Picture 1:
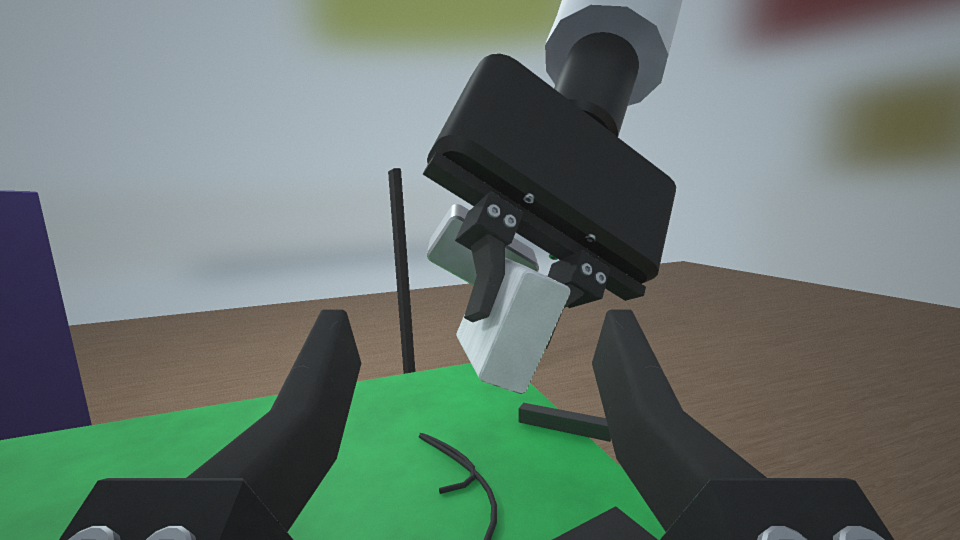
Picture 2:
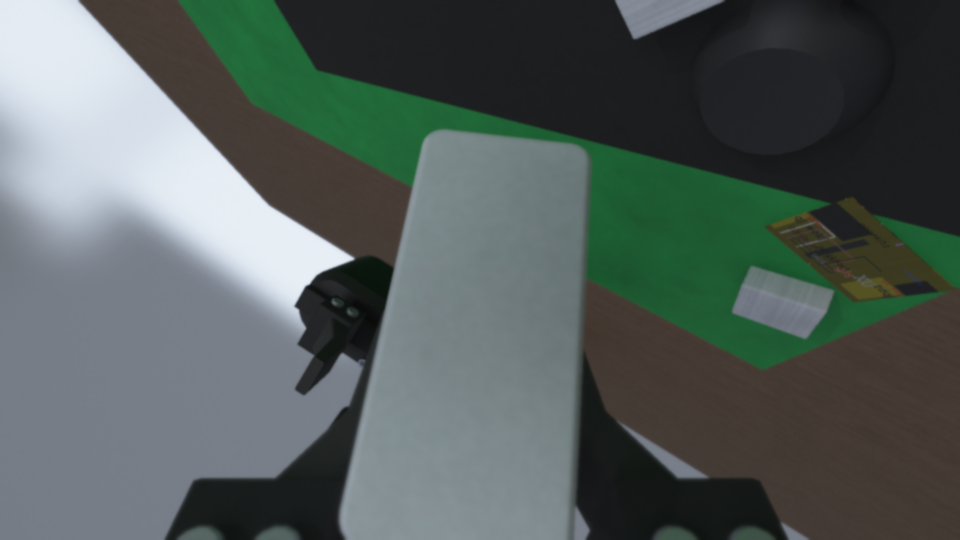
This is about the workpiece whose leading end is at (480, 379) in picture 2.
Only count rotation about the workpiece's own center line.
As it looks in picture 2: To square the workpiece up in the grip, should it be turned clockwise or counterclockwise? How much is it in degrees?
Counterclockwise, 8 degrees
